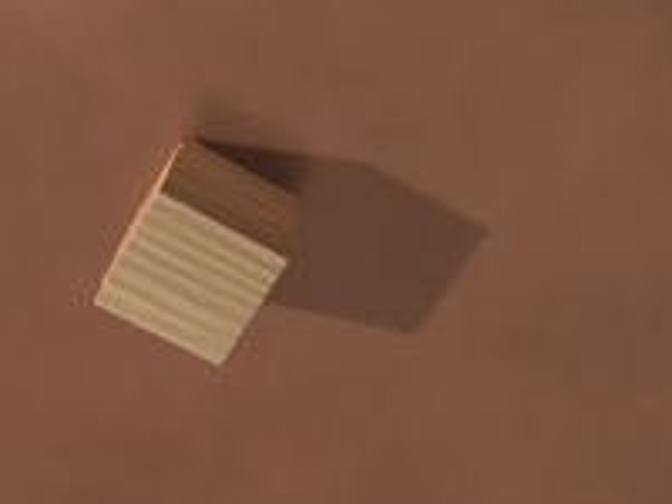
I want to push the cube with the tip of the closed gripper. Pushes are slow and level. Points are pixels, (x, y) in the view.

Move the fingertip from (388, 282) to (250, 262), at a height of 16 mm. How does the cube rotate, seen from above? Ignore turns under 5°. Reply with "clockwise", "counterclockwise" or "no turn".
no turn
